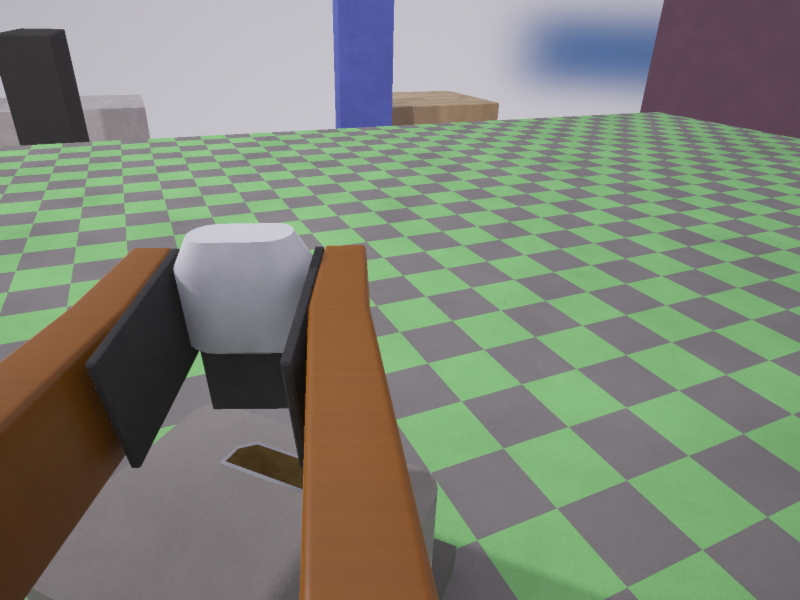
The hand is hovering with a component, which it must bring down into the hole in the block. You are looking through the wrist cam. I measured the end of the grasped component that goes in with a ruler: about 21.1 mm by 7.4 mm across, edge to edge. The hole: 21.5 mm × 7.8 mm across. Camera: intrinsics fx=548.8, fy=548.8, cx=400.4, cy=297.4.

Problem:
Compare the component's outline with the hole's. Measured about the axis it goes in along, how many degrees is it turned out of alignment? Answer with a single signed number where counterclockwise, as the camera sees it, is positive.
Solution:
+22 degrees
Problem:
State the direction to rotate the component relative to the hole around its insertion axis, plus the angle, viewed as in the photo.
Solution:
clockwise, 22°
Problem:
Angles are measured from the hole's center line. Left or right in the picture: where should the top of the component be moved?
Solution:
Right
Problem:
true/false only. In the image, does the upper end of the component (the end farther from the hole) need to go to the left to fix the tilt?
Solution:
false
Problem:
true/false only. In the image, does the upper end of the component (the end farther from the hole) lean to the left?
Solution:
true
